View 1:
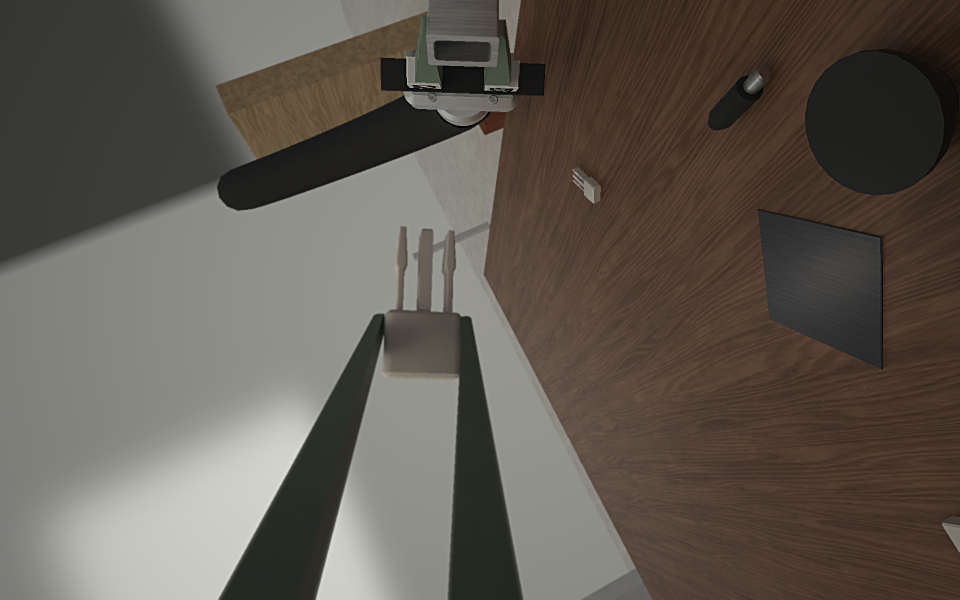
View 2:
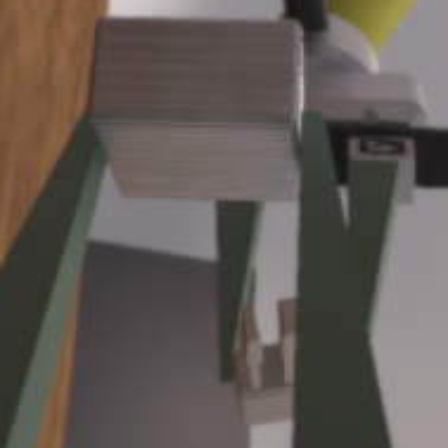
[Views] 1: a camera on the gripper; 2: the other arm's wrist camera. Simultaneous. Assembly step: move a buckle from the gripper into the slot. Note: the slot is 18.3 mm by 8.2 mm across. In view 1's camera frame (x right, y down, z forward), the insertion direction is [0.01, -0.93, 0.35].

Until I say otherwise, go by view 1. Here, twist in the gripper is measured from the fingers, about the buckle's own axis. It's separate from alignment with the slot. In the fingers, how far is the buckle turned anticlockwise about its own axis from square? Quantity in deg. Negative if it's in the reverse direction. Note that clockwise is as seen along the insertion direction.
-11

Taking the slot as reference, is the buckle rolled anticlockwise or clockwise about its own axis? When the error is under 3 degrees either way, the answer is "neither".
Clockwise

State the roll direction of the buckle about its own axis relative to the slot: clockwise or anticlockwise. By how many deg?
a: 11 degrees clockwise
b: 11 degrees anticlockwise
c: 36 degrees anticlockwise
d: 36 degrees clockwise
a

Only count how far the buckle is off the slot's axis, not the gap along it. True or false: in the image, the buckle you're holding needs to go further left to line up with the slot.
False

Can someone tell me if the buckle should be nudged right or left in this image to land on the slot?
It should be nudged right.

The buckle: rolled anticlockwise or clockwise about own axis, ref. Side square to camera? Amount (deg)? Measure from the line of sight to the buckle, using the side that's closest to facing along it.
6 degrees clockwise

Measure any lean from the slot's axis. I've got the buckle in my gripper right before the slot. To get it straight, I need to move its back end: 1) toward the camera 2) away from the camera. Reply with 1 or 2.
1

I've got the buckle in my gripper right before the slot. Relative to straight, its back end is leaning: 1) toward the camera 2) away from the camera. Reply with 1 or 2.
2

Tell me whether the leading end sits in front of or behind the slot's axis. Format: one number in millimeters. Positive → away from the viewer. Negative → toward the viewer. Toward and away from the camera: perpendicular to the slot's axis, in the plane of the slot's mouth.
6.7

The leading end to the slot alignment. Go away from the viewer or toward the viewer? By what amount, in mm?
6.7 mm toward
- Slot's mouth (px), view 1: (462, 51)
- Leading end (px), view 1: (426, 232)
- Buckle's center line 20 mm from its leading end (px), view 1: (423, 300)
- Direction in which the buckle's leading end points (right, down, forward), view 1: [0.01, -0.98, 0.21]
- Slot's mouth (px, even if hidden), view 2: (213, 153)
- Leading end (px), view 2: (290, 315)
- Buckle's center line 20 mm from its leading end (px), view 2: (290, 357)
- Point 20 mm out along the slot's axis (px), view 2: (223, 202)
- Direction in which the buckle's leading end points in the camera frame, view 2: [0.02, -0.55, -0.84]
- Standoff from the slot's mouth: 61.4 mm
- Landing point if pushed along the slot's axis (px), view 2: (281, 201)
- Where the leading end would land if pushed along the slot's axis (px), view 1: (435, 65)
